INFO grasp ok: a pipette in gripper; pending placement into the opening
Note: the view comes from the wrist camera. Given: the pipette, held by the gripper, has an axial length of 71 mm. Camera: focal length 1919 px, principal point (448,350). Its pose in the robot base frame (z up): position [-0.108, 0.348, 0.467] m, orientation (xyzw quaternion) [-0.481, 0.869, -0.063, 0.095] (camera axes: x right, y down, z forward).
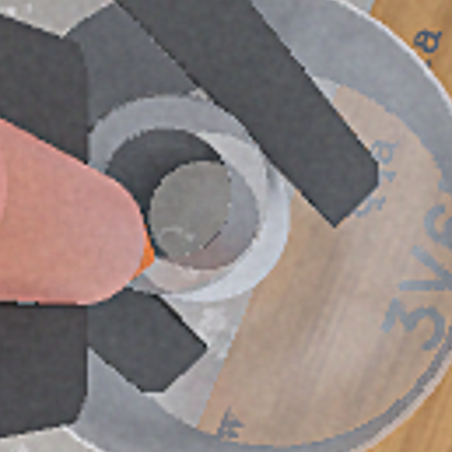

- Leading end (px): (144,257)
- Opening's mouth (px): (166,193)
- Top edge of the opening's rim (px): (166,127)
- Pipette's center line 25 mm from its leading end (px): (90,241)
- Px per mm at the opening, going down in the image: 13.1
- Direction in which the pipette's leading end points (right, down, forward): [-0.03, -0.01, 1.00]
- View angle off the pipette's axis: 8°
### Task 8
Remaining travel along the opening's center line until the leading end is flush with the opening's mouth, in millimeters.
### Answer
Can't tell exactly from nearly end-on: probably 1 to 17 mm. A look from the side would settle it.
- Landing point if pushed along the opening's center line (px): (152,259)
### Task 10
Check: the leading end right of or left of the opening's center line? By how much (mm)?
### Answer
1.0 mm left
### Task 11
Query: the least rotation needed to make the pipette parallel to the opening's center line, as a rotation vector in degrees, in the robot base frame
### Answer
[0, 0, 0]
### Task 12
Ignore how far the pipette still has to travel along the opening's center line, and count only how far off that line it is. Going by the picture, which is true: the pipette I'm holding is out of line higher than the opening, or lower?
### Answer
lower
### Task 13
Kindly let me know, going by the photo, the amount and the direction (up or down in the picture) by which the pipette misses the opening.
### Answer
Down, 5.1 mm
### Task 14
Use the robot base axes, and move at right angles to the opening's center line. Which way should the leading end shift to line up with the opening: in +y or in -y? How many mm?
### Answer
3.6 mm -y
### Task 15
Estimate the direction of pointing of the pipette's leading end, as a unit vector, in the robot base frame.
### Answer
[0.25, 0.00, -0.97]
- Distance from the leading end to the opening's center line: 5.2 mm
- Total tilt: 0°
